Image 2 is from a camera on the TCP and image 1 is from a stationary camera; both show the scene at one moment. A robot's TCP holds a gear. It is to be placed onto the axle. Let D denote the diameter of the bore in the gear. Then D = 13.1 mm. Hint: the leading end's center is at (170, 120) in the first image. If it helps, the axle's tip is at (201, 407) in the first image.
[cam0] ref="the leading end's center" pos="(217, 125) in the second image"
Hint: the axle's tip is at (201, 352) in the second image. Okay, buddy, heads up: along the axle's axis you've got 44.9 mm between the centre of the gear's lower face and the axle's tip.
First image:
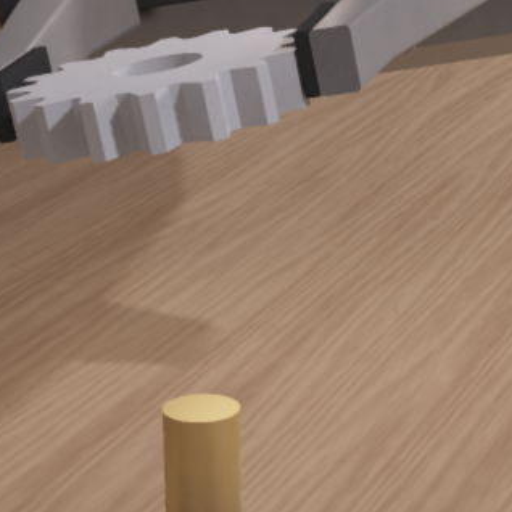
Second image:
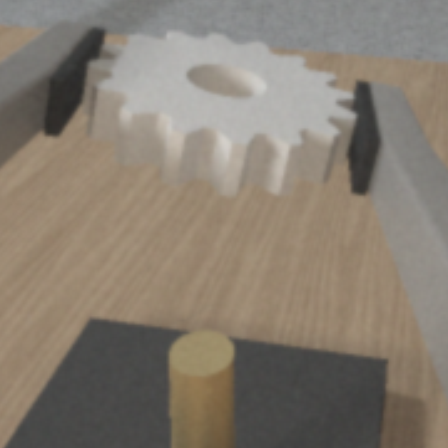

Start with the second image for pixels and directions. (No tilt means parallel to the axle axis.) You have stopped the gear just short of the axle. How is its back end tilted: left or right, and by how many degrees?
Right, 11°
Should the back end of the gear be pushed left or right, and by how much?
Left, 11°
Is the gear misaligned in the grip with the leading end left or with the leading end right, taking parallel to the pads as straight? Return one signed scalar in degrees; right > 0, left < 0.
0
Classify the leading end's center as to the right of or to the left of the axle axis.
right
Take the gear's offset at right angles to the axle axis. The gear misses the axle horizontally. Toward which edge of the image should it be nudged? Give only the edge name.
left
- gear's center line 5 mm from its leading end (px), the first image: (162, 86)
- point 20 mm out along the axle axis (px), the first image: (197, 282)
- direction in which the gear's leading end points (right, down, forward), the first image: [0.17, 0.94, 0.30]
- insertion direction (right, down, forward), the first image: [-0.01, 0.95, 0.32]
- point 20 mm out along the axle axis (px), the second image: (200, 257)
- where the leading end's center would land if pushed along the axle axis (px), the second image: (220, 348)
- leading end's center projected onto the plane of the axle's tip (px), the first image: (178, 409)
